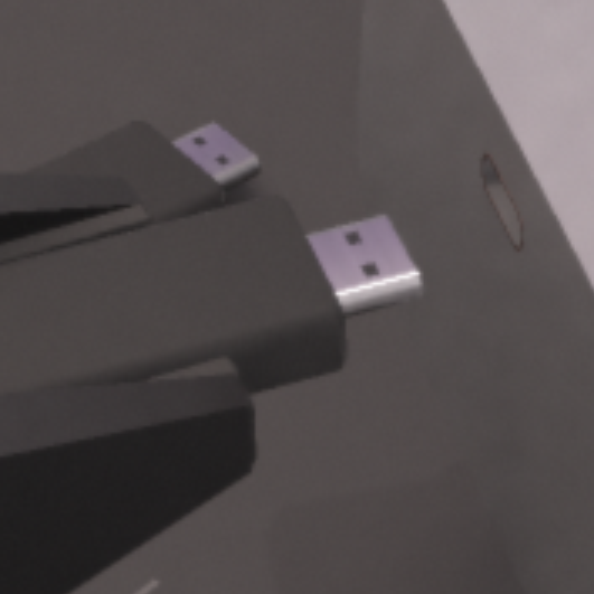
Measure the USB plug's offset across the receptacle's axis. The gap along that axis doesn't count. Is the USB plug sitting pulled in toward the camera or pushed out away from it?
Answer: Pushed out away from the camera, 2.3 mm.
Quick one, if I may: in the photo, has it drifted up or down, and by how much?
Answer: Down, 2.8 mm
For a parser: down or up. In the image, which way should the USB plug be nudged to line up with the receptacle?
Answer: up
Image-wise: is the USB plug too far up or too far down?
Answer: Too far down
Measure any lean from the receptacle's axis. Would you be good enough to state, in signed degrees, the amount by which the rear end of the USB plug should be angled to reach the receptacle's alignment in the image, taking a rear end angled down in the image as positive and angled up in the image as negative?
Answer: -6°
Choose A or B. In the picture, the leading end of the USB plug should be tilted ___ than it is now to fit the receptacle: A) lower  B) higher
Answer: A
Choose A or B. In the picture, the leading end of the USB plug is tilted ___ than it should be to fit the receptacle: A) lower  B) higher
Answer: B
